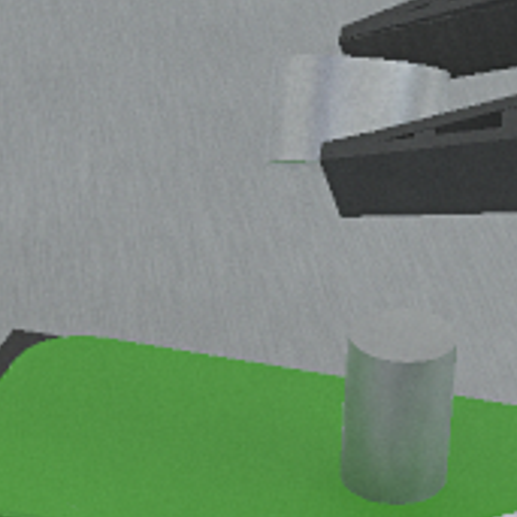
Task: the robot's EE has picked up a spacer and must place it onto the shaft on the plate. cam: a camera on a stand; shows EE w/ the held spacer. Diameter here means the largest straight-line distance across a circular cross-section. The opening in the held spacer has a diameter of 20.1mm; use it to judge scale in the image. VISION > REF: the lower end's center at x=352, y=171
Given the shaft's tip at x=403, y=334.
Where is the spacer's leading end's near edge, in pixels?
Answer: x=352, y=165
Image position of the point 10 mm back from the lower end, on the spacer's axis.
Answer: x=358, y=104
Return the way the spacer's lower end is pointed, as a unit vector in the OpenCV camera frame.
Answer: [-0.07, 0.99, -0.08]
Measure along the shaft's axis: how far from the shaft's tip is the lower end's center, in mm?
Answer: 23.6 mm
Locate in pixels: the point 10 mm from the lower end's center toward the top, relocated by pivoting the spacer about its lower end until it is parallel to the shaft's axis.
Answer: x=356, y=110
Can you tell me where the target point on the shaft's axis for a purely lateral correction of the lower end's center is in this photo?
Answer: x=413, y=194
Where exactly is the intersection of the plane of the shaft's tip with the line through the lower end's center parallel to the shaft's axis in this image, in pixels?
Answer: x=344, y=310
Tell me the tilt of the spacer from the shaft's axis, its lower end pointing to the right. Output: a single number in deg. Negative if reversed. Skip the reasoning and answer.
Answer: -1
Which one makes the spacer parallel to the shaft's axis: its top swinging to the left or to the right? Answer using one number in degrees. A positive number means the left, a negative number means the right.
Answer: 1
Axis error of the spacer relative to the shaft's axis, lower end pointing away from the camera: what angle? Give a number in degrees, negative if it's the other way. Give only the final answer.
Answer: -29
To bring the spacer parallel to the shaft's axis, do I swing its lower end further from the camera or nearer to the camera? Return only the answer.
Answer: further
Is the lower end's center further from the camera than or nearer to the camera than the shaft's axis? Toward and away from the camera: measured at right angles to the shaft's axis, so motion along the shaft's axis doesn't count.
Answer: further
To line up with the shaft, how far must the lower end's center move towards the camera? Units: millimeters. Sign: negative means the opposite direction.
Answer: 6.5
